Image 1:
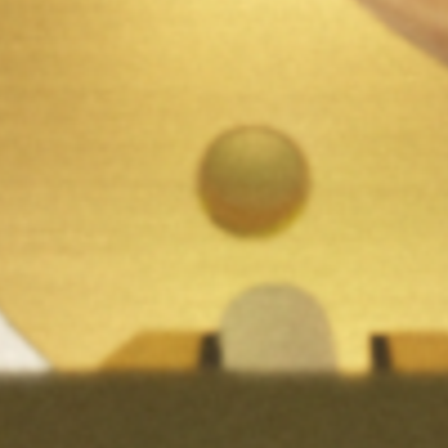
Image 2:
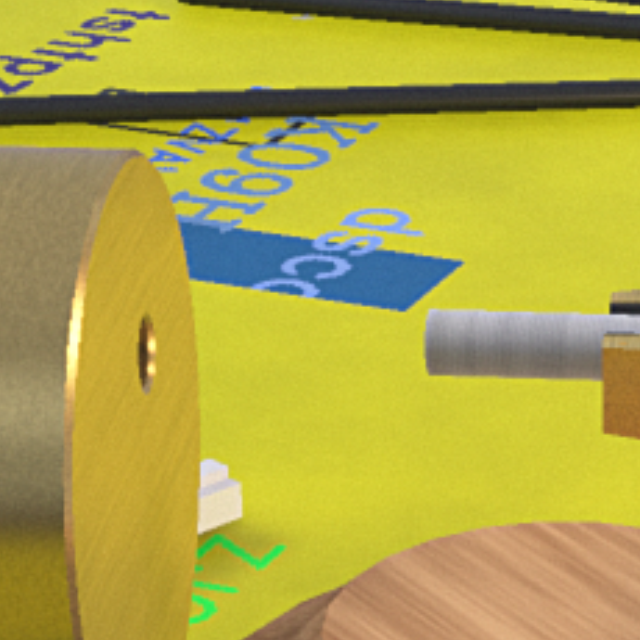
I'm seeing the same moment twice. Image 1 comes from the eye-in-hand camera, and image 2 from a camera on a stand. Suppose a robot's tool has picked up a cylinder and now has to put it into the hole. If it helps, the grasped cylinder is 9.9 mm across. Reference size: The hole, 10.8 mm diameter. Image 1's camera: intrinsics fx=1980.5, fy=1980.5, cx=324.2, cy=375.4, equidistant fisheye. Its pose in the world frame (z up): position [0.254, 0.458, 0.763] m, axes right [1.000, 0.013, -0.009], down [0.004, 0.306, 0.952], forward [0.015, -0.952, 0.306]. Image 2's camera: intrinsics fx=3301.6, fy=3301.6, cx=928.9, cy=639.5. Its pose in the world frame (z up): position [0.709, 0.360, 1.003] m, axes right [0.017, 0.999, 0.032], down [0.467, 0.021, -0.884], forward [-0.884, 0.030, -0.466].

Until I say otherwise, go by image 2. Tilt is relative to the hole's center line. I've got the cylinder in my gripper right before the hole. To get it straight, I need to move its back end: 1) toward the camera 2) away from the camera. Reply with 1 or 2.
2
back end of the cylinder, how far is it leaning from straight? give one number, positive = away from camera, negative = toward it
-3.2°
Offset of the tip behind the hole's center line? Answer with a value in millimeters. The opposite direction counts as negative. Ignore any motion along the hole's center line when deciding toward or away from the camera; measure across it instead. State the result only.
-4
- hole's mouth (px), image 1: (253, 182)
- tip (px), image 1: (274, 337)
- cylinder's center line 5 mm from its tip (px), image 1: (276, 356)
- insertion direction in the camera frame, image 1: [-0.01, -0.31, 0.95]
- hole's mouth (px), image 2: (146, 353)
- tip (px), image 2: (430, 342)
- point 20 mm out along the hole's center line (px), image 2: (280, 356)
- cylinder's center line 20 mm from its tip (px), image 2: (564, 346)
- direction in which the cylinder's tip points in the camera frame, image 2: [-1.00, -0.03, 0.02]
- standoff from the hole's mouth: 43 mm
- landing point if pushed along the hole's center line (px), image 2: (141, 335)
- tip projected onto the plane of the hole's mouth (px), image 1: (278, 219)
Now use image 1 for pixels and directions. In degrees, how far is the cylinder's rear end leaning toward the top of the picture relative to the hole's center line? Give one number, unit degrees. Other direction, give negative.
-0.9
